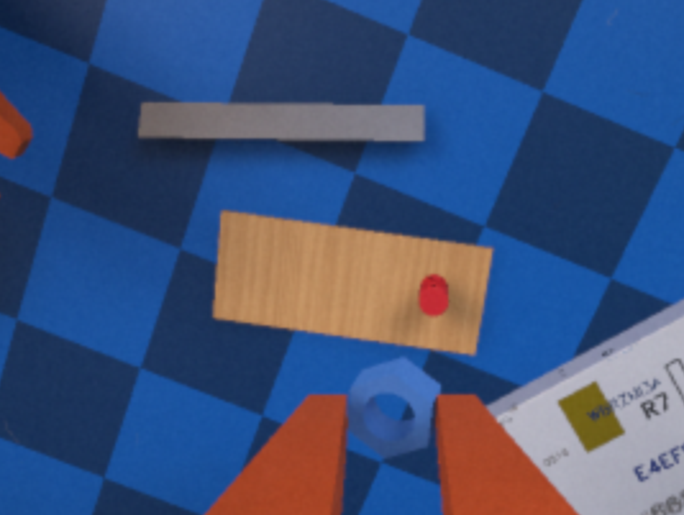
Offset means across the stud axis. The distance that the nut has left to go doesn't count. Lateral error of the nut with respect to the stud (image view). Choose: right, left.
Left

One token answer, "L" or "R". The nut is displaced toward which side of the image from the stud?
L

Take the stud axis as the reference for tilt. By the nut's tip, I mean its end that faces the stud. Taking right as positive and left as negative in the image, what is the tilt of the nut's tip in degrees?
11°

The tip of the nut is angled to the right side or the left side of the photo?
It is angled to the right side.

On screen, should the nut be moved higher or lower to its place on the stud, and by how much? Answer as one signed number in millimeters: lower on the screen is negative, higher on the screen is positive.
-4.9 mm

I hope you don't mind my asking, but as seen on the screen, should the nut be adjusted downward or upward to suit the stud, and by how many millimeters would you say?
Downward, 4.9 mm

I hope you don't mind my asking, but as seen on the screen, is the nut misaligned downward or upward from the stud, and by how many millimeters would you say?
Upward, 4.9 mm
